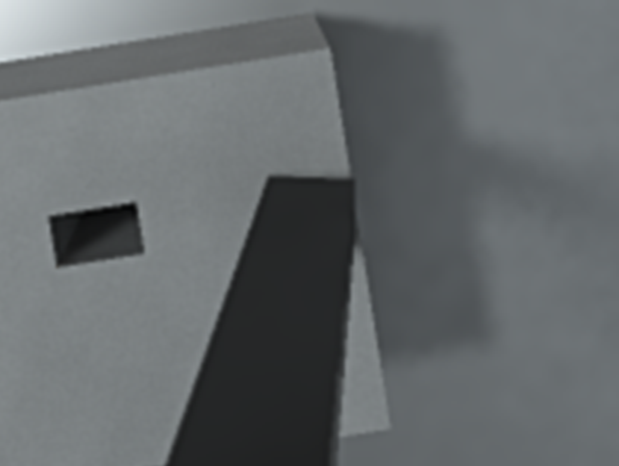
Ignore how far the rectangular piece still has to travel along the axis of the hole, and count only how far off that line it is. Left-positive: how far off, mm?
-41 mm
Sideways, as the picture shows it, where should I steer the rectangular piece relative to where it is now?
Further left
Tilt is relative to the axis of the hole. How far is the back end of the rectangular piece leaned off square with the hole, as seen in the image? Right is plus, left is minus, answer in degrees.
-8°
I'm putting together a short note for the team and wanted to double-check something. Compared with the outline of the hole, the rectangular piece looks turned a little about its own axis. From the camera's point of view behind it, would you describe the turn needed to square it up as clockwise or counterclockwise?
Counterclockwise
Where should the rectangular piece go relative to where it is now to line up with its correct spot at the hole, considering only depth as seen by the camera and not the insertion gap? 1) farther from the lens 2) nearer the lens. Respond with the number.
1
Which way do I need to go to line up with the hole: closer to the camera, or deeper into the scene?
Deeper into the scene.
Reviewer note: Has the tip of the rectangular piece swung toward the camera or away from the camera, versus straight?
The tip has swung 3° toward the camera.
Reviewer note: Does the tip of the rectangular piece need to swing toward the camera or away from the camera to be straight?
The tip needs to swing 3° away from the camera.
